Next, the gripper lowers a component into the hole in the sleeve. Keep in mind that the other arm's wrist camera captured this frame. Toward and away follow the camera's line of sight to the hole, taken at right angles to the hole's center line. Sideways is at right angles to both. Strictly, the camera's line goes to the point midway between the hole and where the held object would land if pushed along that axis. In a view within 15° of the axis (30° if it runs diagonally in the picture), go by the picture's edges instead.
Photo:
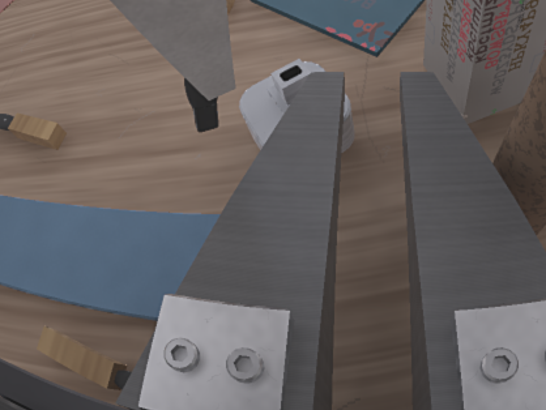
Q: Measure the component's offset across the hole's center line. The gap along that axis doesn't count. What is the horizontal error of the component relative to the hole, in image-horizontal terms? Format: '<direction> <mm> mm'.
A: left 23.8 mm
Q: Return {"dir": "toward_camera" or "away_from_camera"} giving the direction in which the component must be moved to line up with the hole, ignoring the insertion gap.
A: {"dir": "away_from_camera"}
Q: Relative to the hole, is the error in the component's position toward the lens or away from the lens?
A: Toward the lens
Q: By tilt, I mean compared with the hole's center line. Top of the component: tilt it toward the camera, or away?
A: Away
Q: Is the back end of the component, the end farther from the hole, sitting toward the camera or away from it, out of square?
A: Toward the camera
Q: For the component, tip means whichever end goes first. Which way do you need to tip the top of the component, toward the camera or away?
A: away
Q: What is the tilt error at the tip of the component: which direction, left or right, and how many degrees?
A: Left, 14°
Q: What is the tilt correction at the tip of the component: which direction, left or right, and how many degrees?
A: Right, 14°
